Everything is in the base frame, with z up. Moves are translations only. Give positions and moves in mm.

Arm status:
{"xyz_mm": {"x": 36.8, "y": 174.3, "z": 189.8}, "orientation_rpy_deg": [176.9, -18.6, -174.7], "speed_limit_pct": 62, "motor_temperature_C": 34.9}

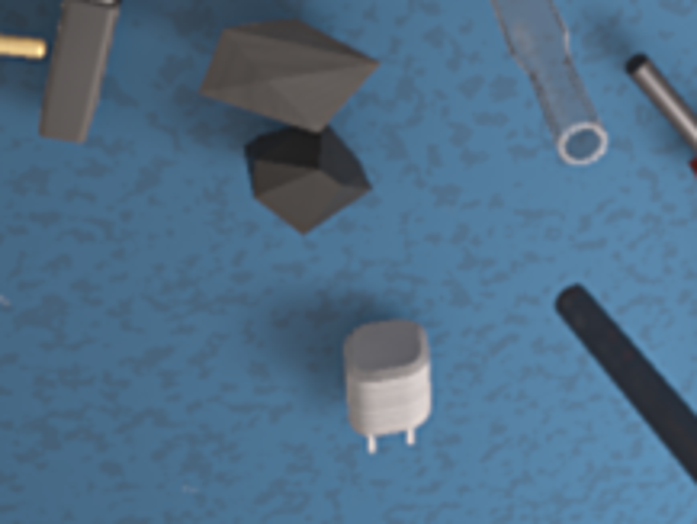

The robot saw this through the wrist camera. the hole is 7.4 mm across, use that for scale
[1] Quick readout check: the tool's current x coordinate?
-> 36.8
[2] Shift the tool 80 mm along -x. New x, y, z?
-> {"x": -43.2, "y": 174.3, "z": 189.8}
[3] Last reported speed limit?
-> 62%
